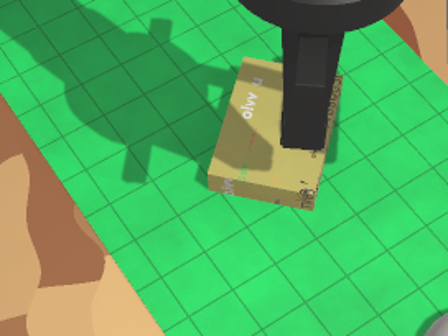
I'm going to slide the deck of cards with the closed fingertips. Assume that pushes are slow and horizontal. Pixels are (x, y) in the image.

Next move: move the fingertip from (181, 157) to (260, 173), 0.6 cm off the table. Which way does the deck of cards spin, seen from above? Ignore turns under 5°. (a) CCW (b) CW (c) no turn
a
